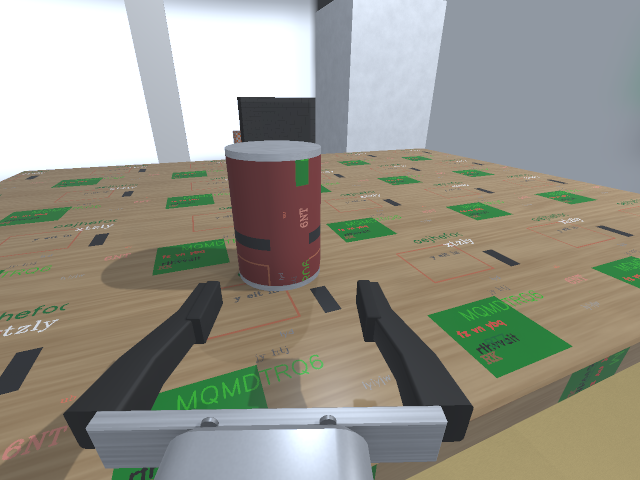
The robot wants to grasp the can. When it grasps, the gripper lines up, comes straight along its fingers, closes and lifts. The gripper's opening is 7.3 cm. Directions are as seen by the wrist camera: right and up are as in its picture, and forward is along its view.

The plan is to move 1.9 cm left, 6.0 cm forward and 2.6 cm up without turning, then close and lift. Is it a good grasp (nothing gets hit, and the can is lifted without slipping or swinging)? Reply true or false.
false

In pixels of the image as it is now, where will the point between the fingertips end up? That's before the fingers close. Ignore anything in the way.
(271, 243)

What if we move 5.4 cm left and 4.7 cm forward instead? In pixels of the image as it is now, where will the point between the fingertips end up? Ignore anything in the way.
(218, 280)

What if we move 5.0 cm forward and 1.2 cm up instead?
(296, 262)
